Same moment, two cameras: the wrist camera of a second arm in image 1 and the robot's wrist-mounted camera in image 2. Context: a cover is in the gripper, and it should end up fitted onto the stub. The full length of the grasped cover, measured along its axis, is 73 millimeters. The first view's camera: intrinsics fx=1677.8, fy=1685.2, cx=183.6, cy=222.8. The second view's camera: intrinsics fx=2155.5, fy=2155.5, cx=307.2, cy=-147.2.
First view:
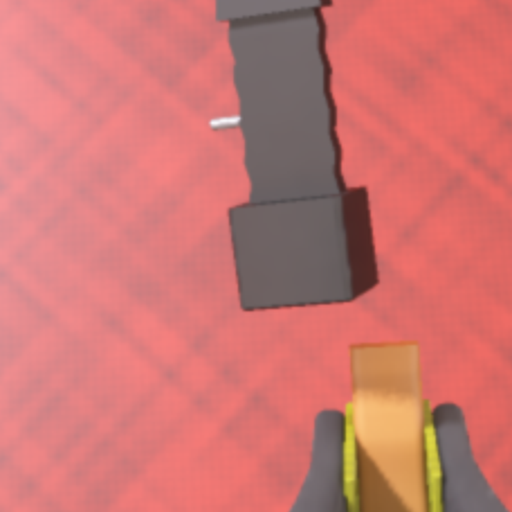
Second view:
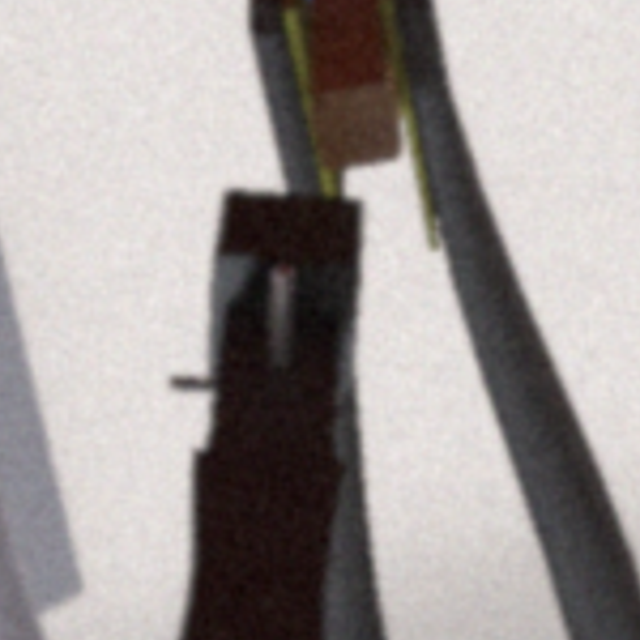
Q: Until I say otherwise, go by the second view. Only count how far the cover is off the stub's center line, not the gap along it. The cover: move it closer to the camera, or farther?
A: Closer
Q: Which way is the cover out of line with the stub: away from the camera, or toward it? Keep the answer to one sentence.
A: It is out of line away from the camera.
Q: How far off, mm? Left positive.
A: 5.1 mm
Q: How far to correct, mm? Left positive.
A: -5.1 mm
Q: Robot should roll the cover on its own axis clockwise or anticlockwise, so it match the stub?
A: anticlockwise
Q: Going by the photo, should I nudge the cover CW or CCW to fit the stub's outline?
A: Nudge it 14.3° CCW.
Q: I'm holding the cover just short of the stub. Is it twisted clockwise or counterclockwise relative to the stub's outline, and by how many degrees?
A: Clockwise, 14.3 degrees.
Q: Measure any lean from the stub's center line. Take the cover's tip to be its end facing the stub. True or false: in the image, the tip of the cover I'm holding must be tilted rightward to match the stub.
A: False
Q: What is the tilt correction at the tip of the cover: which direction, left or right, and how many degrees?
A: Left, 2.6°
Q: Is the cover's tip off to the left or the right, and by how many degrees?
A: The right, 2.6°
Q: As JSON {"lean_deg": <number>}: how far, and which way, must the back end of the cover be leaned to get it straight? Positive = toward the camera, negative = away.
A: {"lean_deg": 5.4}
